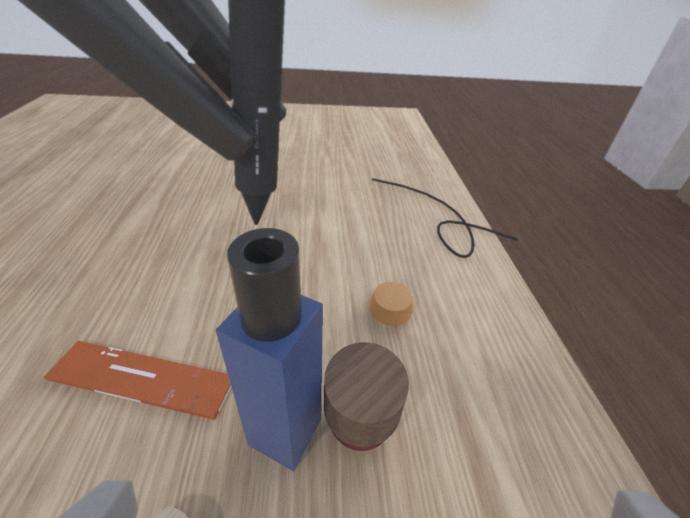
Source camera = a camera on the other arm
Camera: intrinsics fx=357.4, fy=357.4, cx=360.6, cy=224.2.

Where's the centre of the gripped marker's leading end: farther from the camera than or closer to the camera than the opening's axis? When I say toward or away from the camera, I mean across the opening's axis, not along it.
Farther
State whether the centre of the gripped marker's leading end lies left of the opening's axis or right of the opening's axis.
Left
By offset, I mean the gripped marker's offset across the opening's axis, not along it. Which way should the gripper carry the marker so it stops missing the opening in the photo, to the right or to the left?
It should carry it to the right.
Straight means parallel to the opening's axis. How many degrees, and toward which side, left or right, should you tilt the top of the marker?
6 degrees, left
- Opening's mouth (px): [263, 248]
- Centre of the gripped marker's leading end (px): [256, 224]
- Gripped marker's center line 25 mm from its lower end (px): [256, 169]
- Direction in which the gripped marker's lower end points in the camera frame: [-0.17, 0.79, 0.59]
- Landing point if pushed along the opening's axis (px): [258, 239]
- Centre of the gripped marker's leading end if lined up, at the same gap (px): [261, 233]
